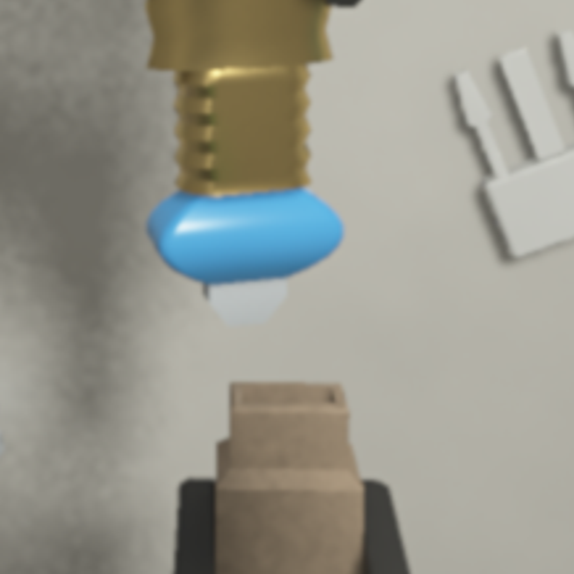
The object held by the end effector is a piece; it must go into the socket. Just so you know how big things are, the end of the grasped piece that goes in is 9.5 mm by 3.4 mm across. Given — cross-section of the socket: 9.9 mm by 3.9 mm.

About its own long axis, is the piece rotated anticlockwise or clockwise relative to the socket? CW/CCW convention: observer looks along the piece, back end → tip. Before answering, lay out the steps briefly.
Across its tip, its midline runs from (227, 324) to (262, 320)
Matched to the socket, that would run from (226, 322) to (263, 322)
So it's rolled about 14° anticlockwise
Answer: anticlockwise
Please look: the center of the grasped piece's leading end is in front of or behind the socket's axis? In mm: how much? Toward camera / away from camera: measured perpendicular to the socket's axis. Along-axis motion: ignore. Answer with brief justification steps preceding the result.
Tip at (245, 322), socket at (287, 394)
Gap along the axis ≈ 2.7 mm
Pushed straight in, it lands at (244, 343)
Its miss has a component of 48.6 px away from the viewer
Scale that way ≈ 3.9 px/mm
Offset = 48.6 / 3.9 = 12.5 mm
Answer: behind, 12.5 mm
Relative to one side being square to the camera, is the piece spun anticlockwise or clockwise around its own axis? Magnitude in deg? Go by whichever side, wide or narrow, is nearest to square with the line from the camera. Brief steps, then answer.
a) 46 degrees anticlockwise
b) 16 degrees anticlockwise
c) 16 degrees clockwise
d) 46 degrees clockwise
Across its tip, its midline runs from (227, 324) to (262, 320)
Square to the camera, that would run from (226, 322) to (263, 322)
So it's rolled about 16° anticlockwise
Answer: b
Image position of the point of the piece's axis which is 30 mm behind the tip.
(241, 76)
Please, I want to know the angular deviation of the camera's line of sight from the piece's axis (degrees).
68 degrees
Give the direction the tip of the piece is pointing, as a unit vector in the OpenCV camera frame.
[0.02, 0.99, 0.15]
